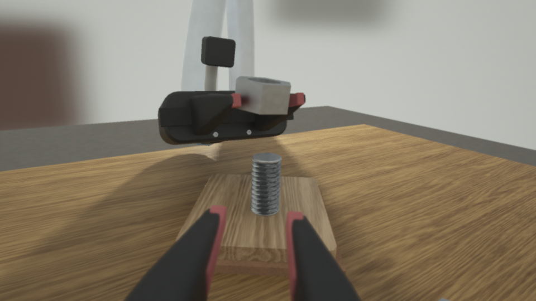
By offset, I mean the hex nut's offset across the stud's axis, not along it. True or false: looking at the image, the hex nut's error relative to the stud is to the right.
False
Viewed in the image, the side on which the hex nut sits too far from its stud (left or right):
Left
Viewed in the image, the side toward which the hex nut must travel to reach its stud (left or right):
Right
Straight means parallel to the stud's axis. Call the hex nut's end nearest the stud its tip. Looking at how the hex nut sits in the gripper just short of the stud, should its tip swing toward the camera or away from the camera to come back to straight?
Its tip should swing 2° toward the camera.
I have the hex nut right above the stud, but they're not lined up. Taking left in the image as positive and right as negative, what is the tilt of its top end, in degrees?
-5°
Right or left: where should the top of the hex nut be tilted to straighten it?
left
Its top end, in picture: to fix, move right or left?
left
